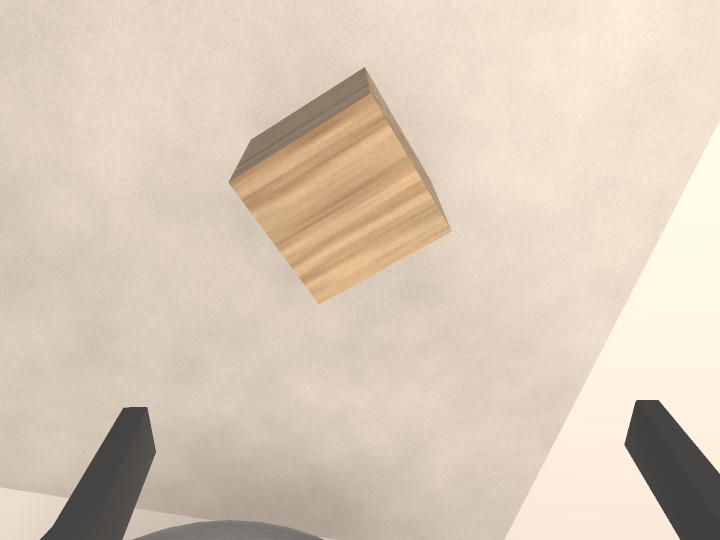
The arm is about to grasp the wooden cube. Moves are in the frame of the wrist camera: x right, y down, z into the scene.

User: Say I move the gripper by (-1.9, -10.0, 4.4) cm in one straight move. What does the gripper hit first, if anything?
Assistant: The table
